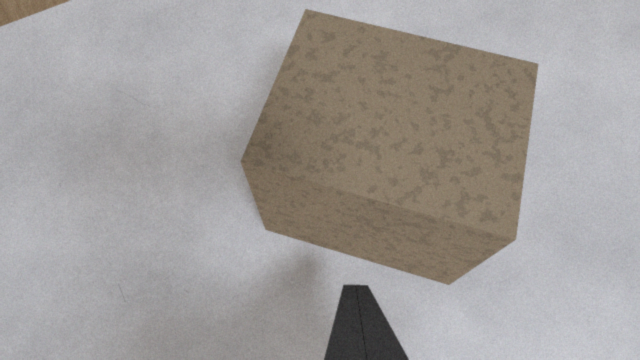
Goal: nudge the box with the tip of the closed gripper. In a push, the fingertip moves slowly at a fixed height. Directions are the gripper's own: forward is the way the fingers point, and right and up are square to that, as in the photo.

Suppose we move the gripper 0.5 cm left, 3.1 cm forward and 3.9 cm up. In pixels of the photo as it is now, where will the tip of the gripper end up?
[339, 145]

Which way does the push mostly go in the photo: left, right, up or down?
up

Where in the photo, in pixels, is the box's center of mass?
[383, 158]

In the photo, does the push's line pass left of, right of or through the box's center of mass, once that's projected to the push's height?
Left of it

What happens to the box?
It slides, and turns clockwise by about 20° (seen from above).

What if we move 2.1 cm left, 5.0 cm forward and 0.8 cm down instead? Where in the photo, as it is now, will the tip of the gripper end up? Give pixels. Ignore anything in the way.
[294, 249]

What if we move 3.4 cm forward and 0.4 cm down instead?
[348, 261]

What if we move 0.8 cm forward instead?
[353, 283]

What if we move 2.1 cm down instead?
[351, 358]

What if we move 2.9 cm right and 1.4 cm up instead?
[459, 254]

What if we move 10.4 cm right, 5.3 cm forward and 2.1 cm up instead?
[610, 189]

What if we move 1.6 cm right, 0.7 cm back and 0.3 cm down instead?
[413, 320]
